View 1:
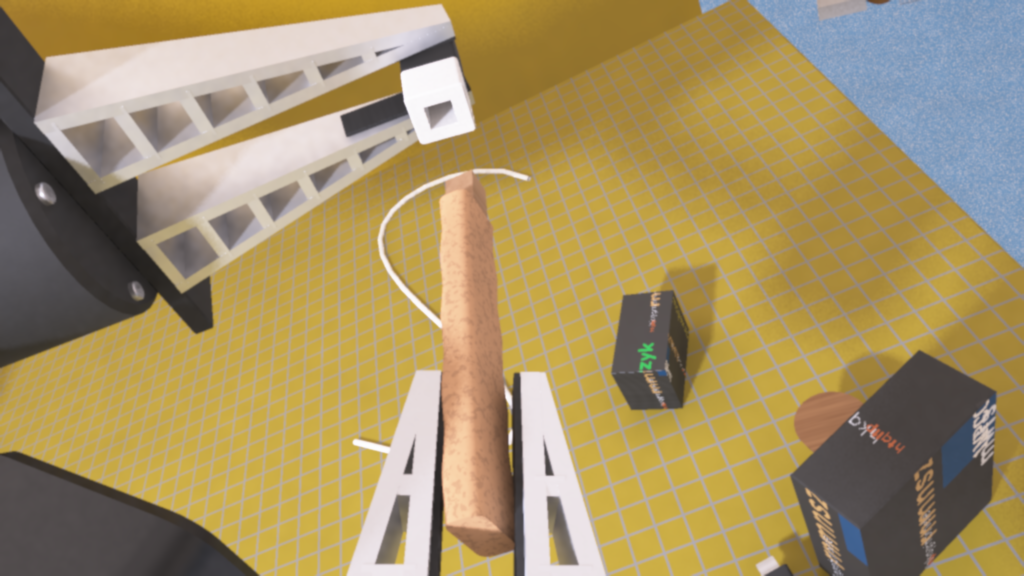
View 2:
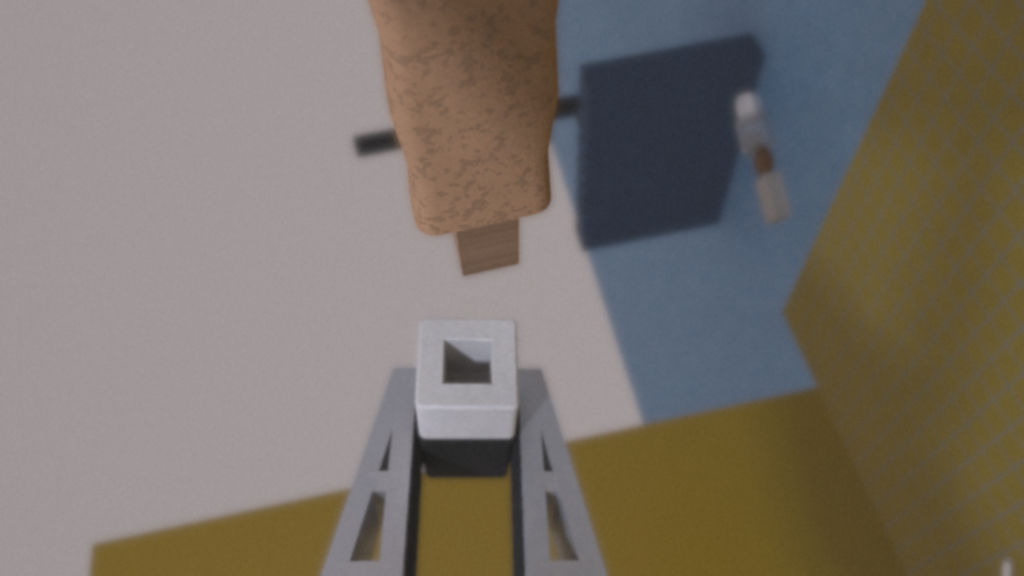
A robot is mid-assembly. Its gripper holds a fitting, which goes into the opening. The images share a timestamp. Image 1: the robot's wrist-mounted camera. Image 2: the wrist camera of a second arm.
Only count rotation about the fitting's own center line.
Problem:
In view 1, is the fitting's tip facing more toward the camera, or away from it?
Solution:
Away

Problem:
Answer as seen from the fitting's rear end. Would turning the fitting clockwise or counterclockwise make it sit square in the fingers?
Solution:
Clockwise

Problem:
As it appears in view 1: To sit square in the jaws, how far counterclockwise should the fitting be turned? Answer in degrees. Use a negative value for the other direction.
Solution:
-28
